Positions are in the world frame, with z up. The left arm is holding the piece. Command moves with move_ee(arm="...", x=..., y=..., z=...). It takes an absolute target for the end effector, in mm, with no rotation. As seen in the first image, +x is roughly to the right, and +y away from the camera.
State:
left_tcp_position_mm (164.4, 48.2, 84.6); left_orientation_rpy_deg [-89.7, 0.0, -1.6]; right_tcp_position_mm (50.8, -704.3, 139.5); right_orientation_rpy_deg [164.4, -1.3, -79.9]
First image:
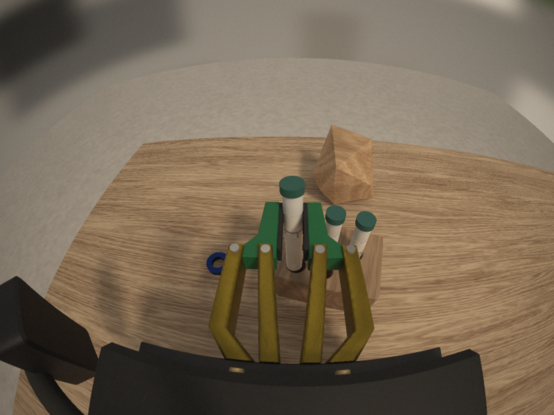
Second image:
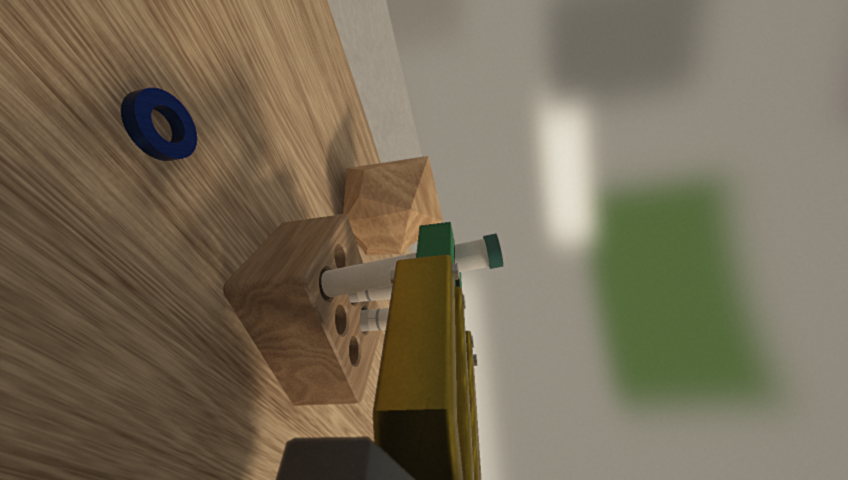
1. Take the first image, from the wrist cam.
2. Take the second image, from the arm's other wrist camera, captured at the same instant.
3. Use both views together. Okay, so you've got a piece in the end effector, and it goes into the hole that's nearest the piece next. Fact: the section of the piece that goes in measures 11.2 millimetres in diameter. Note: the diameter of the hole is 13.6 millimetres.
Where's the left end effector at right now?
(164.4, 48.2, 84.6)
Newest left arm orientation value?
[-89.7, 0.0, -1.6]
